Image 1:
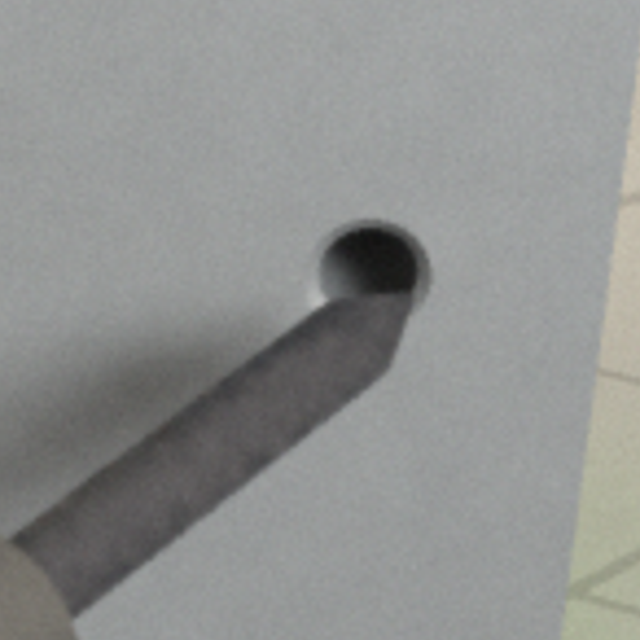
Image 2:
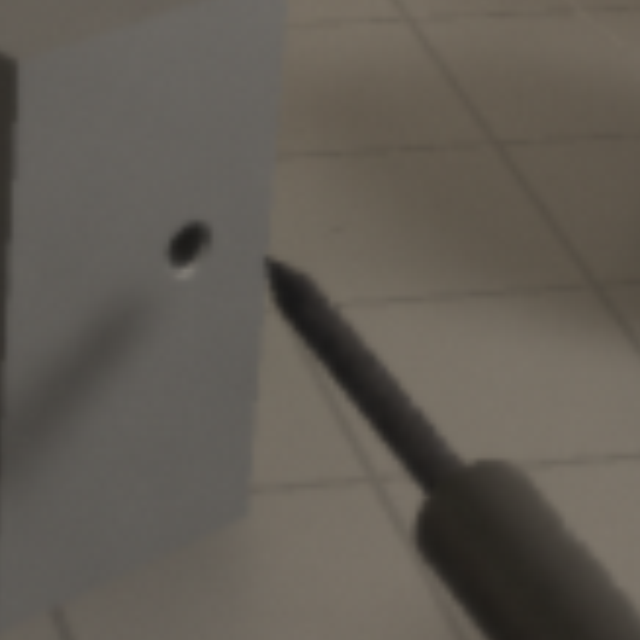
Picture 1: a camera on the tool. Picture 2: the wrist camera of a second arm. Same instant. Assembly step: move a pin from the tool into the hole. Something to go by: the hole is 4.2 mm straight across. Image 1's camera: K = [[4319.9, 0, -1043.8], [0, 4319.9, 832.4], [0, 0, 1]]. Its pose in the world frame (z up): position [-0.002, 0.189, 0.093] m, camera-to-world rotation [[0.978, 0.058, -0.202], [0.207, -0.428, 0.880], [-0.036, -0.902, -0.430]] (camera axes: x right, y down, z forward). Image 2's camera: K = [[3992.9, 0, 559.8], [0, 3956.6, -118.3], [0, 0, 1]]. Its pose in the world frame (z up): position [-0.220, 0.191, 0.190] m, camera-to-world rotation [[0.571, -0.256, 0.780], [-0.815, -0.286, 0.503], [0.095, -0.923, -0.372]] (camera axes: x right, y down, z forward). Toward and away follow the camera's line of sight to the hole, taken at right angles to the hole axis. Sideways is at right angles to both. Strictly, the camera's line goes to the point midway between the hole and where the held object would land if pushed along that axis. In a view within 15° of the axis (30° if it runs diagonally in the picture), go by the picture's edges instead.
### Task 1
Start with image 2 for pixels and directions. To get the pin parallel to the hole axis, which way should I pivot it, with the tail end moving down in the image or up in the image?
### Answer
Up
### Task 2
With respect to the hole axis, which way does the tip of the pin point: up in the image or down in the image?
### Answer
Up
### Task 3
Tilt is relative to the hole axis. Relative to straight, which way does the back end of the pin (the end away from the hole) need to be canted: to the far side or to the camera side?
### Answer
Far side
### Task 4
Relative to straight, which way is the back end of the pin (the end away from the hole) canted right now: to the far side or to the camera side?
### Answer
Camera side
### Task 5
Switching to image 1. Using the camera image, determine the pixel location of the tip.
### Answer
(407, 298)
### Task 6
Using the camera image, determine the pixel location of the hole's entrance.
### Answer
(367, 277)
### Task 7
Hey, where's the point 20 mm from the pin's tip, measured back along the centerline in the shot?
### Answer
(196, 460)
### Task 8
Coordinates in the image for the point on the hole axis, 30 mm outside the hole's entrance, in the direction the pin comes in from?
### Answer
(341, 522)
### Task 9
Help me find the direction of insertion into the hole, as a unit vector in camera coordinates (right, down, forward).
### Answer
[0.31, -0.42, 0.85]
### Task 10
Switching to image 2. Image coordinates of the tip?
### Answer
(267, 259)
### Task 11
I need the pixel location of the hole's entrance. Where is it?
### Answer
(188, 249)
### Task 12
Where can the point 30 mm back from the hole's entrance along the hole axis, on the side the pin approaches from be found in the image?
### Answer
(447, 385)
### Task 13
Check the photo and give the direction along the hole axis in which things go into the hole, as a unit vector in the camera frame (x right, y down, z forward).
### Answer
[-0.75, -0.31, 0.58]
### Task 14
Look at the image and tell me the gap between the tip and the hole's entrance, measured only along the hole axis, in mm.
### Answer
8
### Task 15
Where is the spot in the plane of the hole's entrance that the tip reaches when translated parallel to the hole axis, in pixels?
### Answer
(204, 226)
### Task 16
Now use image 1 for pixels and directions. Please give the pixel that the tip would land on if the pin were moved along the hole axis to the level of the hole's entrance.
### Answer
(412, 243)
